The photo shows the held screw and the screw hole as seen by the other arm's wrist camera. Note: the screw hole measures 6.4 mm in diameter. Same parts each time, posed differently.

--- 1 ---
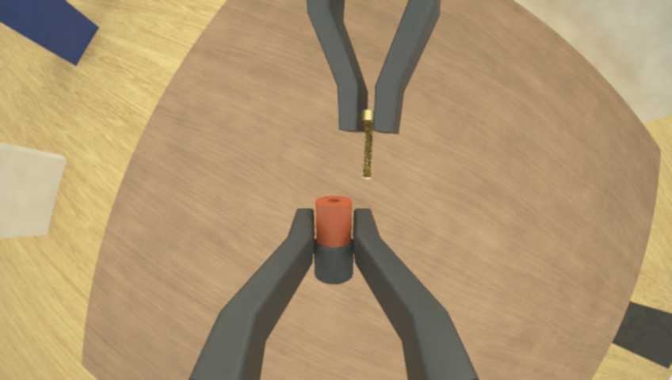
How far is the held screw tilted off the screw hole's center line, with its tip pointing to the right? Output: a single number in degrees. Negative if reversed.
-2

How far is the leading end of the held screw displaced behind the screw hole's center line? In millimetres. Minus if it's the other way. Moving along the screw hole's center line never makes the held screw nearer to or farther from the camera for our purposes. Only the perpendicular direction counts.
4.0

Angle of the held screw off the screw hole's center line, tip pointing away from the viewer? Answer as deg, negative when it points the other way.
-5
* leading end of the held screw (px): [366, 178]

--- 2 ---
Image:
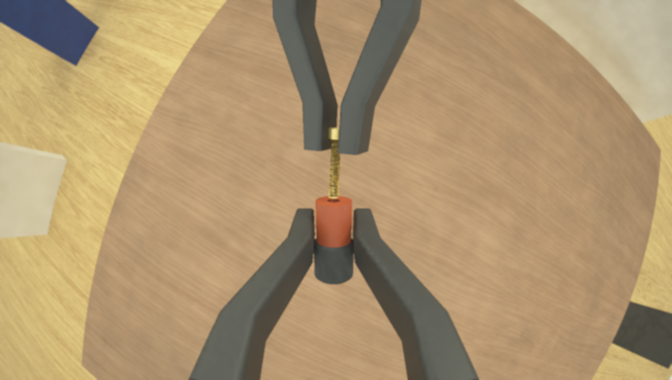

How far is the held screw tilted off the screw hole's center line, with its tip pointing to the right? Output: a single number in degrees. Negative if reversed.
-3

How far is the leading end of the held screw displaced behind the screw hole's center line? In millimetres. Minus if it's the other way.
-0.2

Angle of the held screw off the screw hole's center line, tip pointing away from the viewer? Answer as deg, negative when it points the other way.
1
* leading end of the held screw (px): [333, 197]

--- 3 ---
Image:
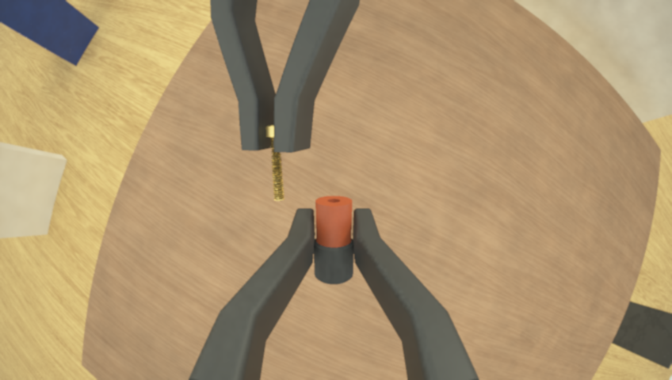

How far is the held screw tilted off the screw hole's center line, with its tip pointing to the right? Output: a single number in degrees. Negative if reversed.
2

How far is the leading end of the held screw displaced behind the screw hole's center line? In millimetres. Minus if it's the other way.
-8.7

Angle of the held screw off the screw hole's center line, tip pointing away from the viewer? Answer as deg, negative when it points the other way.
-3
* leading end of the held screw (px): [279, 199]

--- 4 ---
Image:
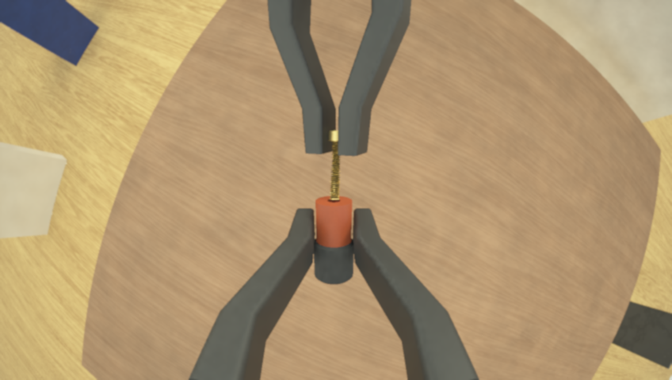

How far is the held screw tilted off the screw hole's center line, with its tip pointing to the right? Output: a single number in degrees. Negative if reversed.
-2

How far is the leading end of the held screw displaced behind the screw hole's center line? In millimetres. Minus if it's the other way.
1.3

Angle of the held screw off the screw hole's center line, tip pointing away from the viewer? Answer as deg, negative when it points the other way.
-7
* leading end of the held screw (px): [334, 199]

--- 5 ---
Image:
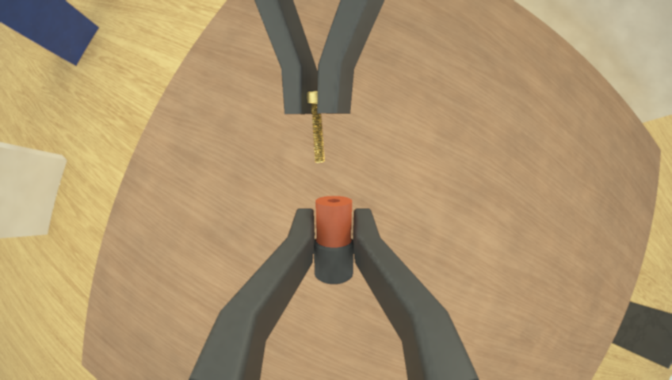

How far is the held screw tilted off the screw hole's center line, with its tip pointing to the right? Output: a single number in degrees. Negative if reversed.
3

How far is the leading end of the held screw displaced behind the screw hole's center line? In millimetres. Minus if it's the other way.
1.8

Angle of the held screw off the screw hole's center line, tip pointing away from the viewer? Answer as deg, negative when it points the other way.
7
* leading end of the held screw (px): [319, 161]

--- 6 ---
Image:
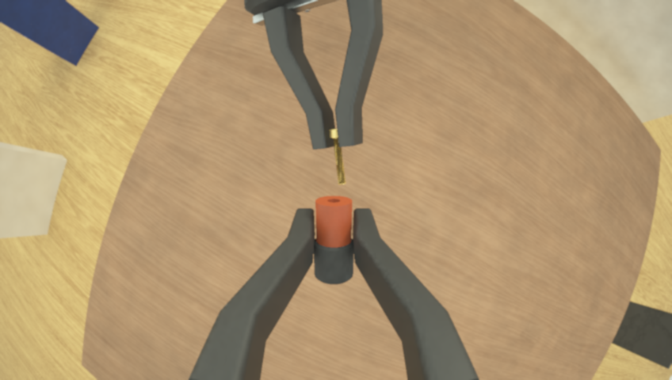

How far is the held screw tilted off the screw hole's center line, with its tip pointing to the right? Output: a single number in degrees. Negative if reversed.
7

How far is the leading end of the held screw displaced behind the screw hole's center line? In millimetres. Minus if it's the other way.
34.5

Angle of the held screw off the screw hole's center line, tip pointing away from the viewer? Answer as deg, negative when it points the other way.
-2
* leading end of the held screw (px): [342, 183]

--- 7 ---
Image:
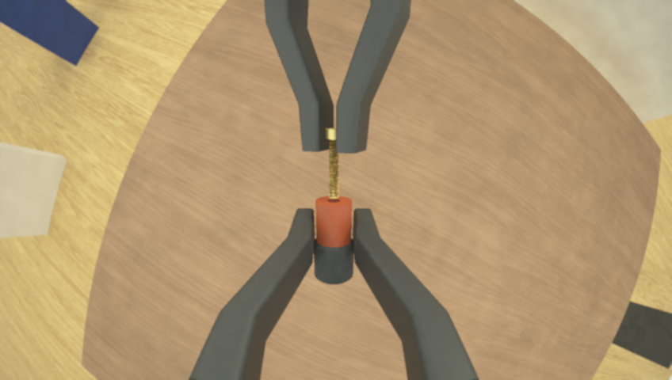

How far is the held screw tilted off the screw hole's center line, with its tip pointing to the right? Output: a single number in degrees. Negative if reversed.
0

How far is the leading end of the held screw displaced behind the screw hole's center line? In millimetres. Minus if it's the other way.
0.0

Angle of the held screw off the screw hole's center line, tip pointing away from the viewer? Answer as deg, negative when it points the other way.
0
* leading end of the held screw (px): [333, 197]

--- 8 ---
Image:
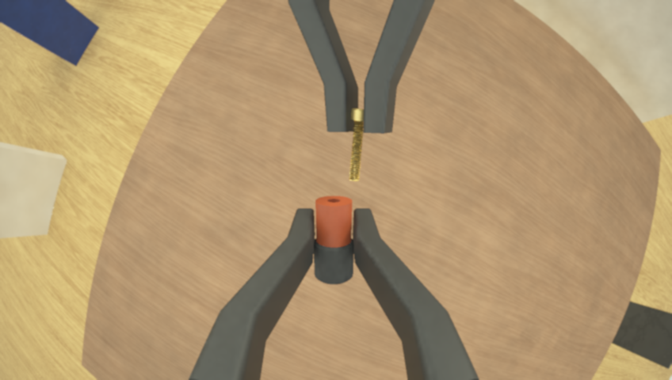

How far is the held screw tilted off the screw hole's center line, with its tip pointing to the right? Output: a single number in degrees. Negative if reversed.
-4

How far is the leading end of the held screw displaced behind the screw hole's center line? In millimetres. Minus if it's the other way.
-1.3

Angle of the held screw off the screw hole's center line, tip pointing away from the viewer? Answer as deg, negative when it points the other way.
5
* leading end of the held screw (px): [353, 179]
